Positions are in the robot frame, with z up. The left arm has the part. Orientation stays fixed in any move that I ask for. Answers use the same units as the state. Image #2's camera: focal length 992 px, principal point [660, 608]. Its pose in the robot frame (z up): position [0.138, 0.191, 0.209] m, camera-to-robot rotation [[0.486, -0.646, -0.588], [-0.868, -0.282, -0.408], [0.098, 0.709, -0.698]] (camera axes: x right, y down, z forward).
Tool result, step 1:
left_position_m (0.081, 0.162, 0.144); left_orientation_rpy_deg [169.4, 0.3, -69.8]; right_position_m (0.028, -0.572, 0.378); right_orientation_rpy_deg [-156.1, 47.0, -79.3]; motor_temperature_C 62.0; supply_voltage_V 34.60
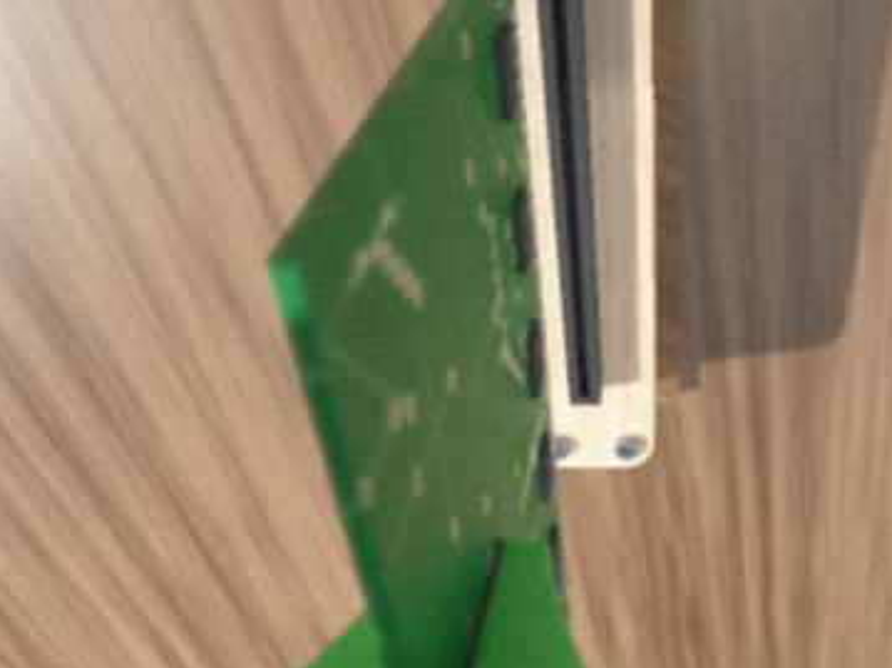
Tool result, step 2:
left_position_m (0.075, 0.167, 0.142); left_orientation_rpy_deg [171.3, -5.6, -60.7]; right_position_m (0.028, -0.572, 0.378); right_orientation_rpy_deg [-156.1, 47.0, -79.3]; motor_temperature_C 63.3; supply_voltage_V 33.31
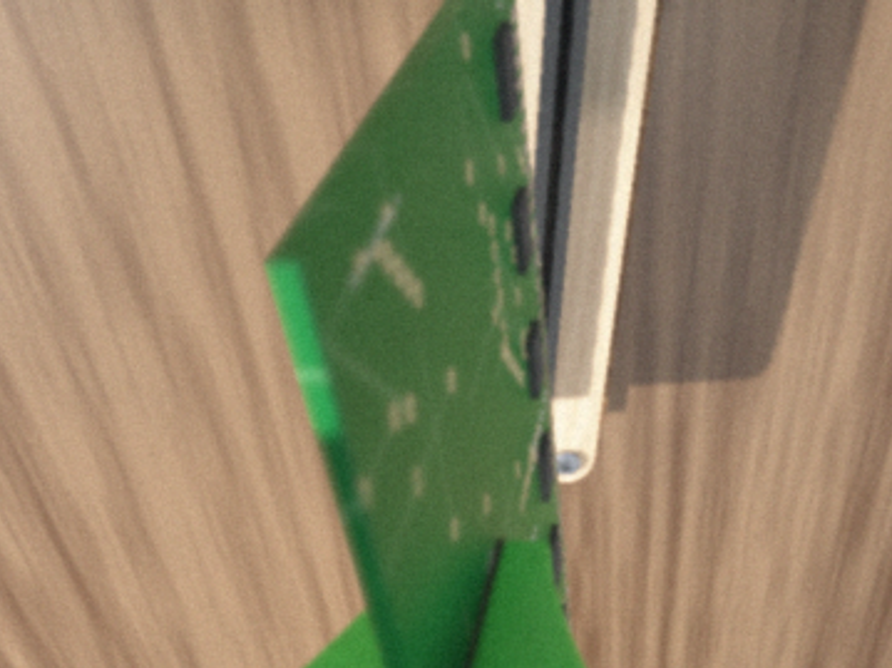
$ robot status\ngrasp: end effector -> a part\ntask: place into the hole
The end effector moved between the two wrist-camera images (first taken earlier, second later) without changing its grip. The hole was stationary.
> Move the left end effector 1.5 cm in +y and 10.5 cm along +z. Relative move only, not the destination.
(0.000, 0.015, 0.105)
